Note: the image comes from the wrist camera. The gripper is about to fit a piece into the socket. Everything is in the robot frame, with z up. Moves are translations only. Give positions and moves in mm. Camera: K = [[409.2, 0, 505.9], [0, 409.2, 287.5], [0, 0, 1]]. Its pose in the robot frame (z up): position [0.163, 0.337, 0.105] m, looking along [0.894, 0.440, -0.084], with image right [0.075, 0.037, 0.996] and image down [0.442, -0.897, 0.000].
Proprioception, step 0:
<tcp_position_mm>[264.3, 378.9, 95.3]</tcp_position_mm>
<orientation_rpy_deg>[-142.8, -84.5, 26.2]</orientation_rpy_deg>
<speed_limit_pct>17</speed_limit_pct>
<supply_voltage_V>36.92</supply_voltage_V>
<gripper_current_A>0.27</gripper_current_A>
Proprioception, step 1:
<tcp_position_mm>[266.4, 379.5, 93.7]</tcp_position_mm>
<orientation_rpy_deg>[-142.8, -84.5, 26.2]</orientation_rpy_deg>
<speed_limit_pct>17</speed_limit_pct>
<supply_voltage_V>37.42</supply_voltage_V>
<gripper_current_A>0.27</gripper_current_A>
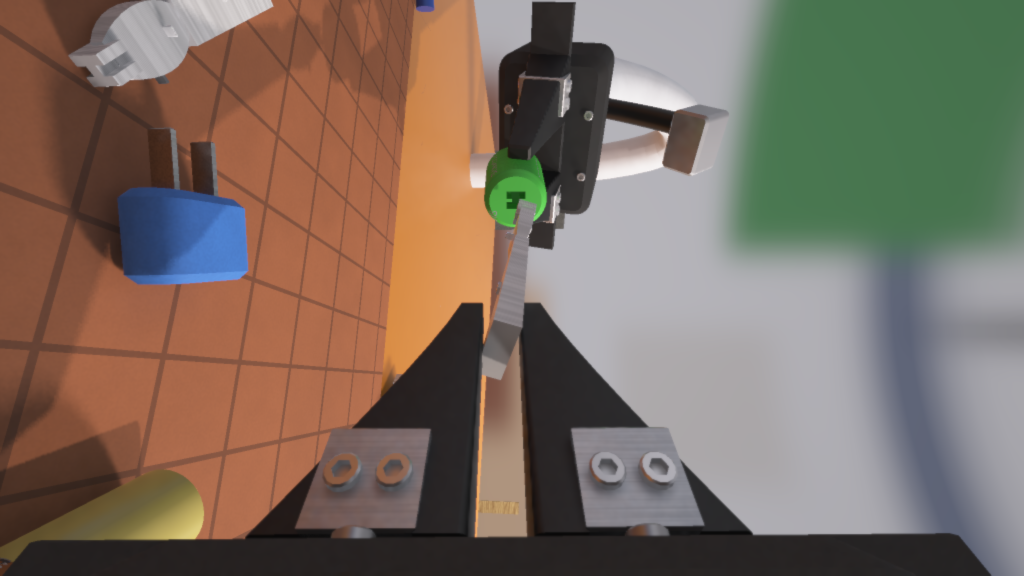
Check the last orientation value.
[-142.8, -84.5, 26.2]

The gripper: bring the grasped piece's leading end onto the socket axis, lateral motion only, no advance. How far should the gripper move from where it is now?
[1.2, -0.9, -3.7]
